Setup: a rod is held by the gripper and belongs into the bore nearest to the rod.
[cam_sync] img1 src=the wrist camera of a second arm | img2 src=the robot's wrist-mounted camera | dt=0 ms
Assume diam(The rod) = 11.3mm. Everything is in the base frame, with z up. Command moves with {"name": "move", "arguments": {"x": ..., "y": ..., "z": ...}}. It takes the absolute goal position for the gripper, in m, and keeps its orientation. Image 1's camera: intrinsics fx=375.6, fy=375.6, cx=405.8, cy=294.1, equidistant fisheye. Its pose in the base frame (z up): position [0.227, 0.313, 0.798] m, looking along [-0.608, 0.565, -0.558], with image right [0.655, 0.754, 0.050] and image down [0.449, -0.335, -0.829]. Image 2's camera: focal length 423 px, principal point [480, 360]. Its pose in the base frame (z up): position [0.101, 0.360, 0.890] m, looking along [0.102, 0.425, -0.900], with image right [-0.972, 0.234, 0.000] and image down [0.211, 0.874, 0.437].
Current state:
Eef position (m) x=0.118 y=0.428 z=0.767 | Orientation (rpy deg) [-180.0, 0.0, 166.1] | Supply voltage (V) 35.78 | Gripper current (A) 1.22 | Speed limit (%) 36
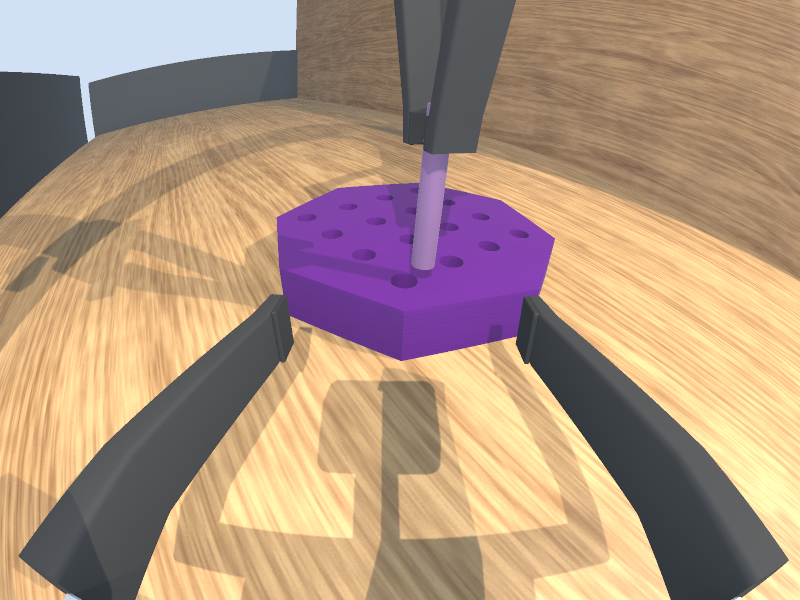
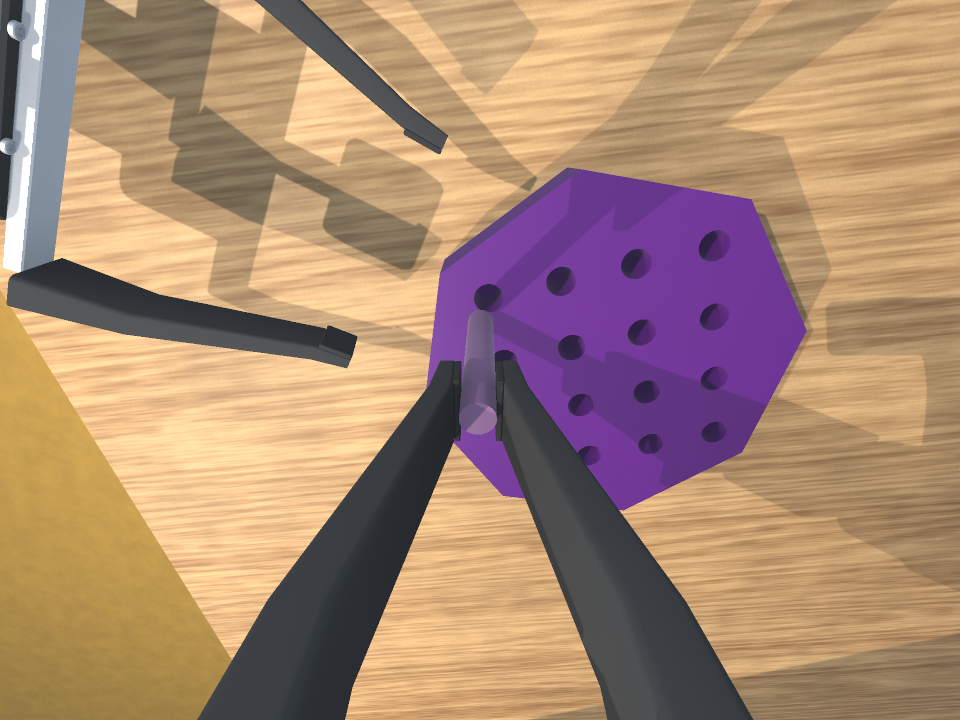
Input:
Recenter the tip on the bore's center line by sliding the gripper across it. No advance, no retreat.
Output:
{"name": "move", "arguments": {"x": 0.113, "y": 0.421, "z": 0.767}}
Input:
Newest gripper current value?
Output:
1.22 A
